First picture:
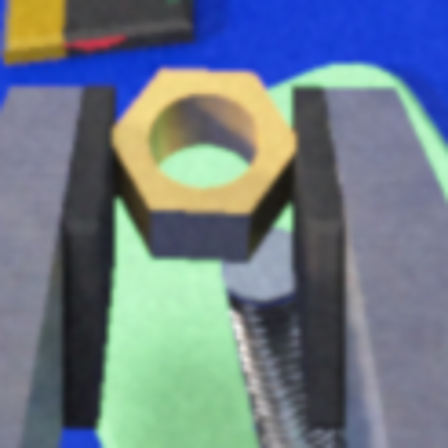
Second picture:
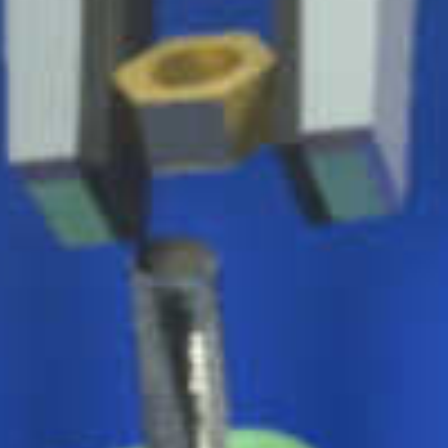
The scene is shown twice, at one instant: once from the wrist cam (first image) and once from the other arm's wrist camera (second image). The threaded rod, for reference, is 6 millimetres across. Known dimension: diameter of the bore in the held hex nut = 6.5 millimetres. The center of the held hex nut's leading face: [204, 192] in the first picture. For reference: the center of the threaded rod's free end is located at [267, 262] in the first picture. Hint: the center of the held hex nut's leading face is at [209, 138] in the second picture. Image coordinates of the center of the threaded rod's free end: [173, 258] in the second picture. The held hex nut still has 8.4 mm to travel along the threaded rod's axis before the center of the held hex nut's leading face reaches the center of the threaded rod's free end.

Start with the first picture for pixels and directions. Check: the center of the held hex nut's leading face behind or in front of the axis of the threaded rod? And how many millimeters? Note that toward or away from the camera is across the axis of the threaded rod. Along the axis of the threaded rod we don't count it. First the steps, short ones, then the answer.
The first picture: lower end at [204, 192], threaded rod at [267, 262]
The second picture: lower end at [209, 138], threaded rod at [173, 258]
Let g be the gap along the axis, d the offset away from the first picture's camera, and s the offset to the right in the first picture
s ≈ -2.8 mm
In the first picture it looks 4.6 mm out along the axis: 0.66 g + 0.75 d + 0.01 s = 4.6
In the second picture it looks 7.6 mm out along the axis: 0.82 g - 0.57 d + 0.01 s = 7.6
Solving: g = 8.4 mm, d = -1.3 mm
Answer: In front, 1.3 mm

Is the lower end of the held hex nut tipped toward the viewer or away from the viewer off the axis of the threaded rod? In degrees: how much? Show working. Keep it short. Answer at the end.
Lower end at [204, 192]
10 mm back along its center line: [204, 85]
If it were straight, that would be at [177, 70]
The difference has a component of 18.1 px toward the viewer
At about 12.77 px/mm, that's 18.1 / 12.77 = 1.4 mm
Its upper end leans asin(1.4 / 10) = 8° that way, so its lower end points away from the viewer
Answer: Away, 8°

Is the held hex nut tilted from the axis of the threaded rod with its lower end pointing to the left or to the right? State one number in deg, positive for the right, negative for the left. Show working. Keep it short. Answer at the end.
Lower end at [204, 192]
10 mm back along its center line: [204, 85]
If it were straight, that would be at [177, 70]
The difference has a component of 23.1 px to the right
At about 17.6 px/mm, that's 23.1 / 17.6 = 1.3 mm
Its upper end leans asin(1.3 / 10) = 7° that way, so its lower end points to the left
Answer: -7
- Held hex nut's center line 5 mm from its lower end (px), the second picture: [194, 68]
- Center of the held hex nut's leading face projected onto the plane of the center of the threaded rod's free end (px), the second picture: [215, 245]
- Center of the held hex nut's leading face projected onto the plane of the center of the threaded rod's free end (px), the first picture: [225, 289]
